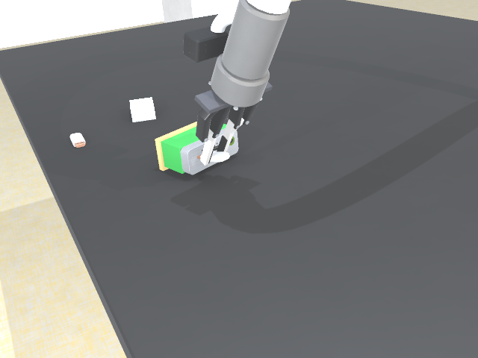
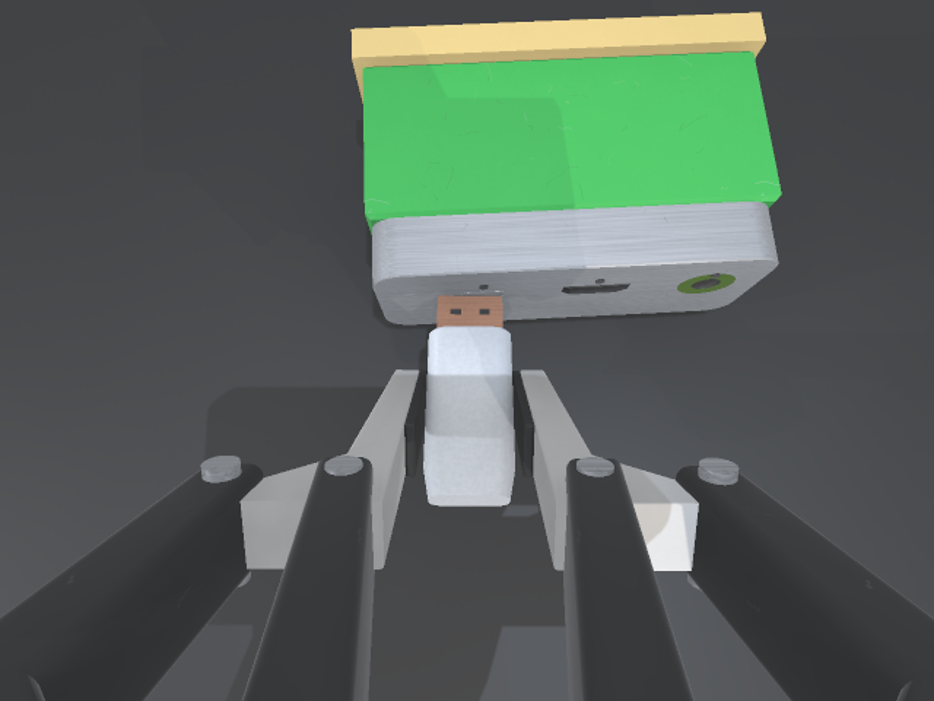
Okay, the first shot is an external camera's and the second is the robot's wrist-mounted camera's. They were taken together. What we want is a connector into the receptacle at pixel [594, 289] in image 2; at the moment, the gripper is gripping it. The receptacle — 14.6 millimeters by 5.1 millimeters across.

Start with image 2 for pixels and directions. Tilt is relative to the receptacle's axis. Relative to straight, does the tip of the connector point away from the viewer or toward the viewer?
away
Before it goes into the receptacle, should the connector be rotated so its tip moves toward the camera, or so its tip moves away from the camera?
It should be rotated so its tip moves toward the camera.
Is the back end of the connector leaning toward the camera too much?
Yes
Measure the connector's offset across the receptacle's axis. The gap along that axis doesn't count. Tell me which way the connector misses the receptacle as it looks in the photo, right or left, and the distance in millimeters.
Left, 27.5 millimeters
